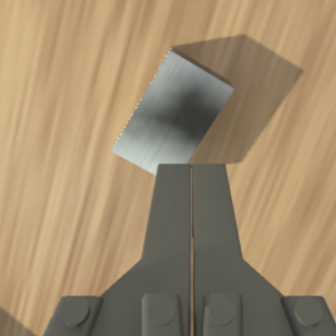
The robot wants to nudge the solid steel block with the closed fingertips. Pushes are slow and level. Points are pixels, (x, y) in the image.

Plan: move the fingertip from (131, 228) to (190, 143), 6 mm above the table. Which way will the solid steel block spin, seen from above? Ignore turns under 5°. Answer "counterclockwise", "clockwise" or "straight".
counterclockwise

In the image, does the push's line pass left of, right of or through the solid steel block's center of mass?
Right of it

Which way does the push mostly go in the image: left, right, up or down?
up
